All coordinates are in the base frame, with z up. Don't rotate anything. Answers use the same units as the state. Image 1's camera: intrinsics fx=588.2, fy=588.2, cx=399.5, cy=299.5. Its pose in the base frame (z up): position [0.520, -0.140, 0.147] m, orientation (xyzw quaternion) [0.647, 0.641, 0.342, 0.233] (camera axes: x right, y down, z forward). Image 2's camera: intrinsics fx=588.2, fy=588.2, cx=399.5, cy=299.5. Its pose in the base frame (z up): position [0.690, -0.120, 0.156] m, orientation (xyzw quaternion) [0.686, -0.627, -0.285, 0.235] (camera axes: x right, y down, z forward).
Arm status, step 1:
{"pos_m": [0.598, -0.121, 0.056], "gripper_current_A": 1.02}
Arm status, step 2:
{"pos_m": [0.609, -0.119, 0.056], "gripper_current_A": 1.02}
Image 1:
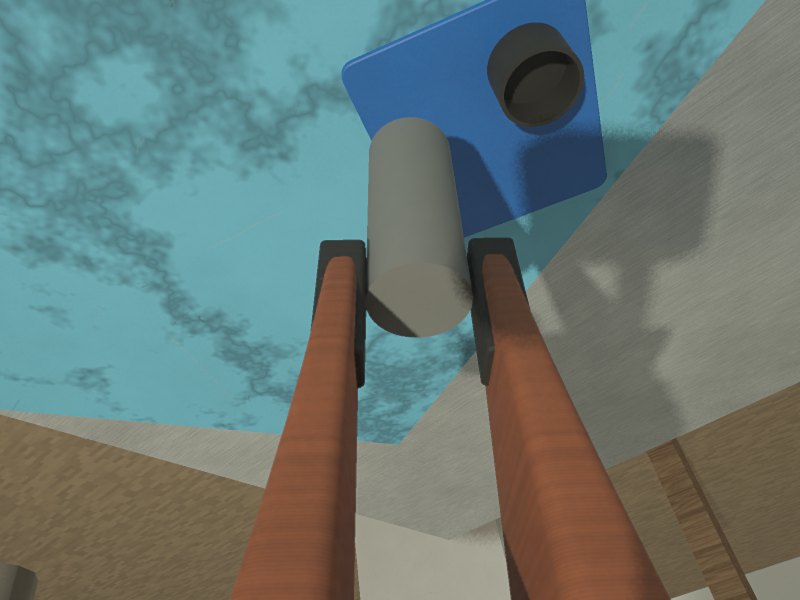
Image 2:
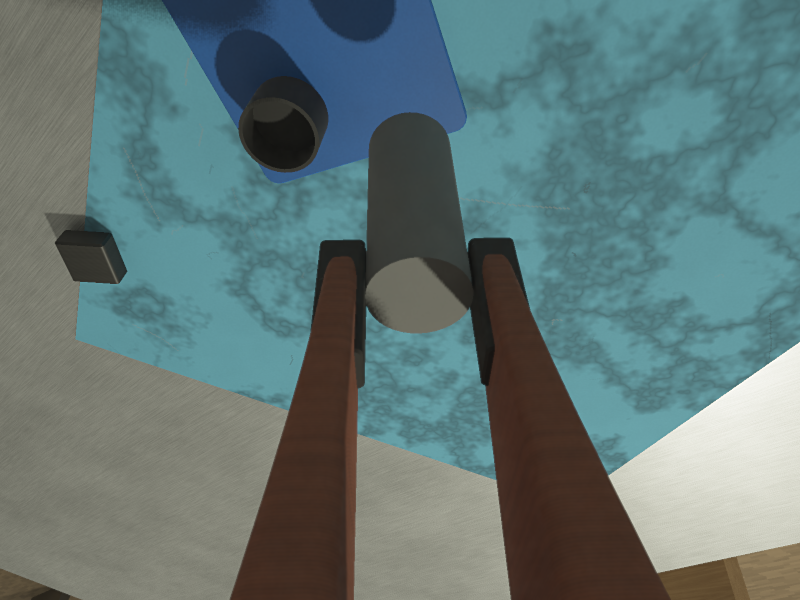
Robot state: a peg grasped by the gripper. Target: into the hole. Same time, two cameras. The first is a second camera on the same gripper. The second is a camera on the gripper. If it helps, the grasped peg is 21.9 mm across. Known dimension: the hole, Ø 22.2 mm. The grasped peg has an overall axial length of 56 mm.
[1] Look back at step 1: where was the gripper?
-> [0.598, -0.121, 0.056]
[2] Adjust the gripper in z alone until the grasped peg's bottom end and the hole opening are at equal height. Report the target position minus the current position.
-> [0.000, 0.000, -0.017]
